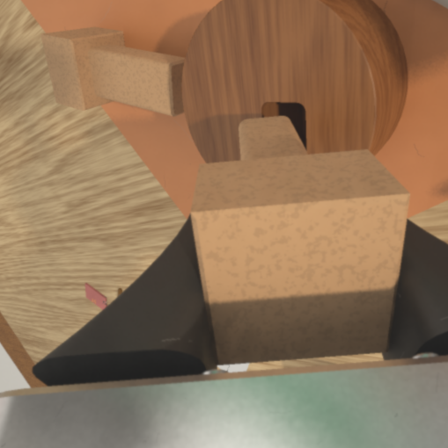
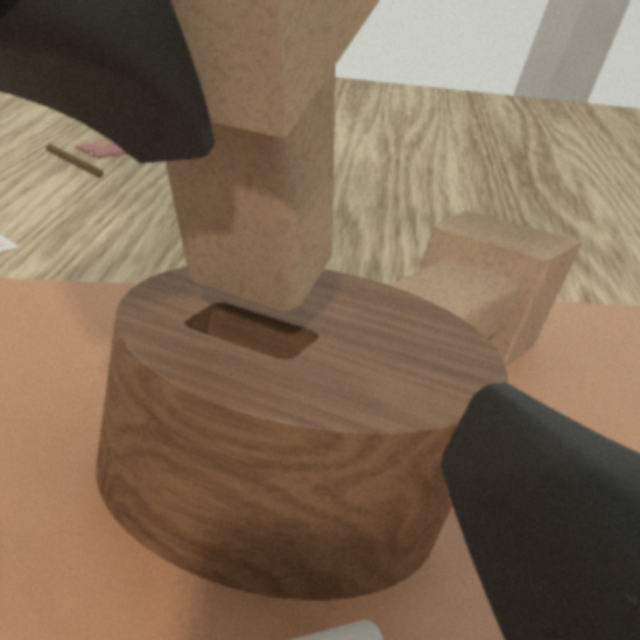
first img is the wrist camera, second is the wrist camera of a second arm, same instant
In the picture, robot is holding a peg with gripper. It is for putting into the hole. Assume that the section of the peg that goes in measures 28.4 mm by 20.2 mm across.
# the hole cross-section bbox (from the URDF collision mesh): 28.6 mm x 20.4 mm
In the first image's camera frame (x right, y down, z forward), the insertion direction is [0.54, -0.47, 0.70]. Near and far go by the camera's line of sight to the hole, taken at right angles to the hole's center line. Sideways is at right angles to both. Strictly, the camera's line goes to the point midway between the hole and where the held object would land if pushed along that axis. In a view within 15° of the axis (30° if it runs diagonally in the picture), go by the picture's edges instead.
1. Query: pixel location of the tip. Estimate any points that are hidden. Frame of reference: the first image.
[266, 152]
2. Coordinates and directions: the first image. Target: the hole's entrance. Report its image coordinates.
[284, 136]
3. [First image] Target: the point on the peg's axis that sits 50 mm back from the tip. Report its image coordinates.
[280, 208]
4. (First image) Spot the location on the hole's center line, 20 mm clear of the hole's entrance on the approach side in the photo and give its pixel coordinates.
[260, 152]
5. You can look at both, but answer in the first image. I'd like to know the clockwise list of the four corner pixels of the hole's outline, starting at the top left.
[260, 101], [305, 102], [307, 171], [265, 166]
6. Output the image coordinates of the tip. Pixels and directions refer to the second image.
[259, 265]
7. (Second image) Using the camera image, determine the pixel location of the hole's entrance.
[251, 329]
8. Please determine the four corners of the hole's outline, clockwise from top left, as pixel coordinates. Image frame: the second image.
[178, 324], [217, 300], [323, 333], [288, 362]
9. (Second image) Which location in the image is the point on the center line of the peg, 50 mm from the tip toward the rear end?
[241, 90]
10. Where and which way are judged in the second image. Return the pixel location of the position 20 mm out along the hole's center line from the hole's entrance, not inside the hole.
[269, 249]
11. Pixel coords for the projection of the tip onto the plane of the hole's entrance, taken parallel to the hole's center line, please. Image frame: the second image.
[244, 327]
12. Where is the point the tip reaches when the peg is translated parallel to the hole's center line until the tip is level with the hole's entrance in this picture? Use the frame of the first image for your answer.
[284, 140]
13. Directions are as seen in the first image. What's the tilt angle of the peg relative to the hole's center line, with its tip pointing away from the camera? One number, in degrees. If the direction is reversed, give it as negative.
30
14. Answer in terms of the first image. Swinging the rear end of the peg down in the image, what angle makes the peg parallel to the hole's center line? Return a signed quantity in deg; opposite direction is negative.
-18
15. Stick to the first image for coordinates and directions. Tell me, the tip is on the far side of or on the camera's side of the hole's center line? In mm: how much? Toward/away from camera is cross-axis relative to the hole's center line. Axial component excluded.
far side, 1.0 mm
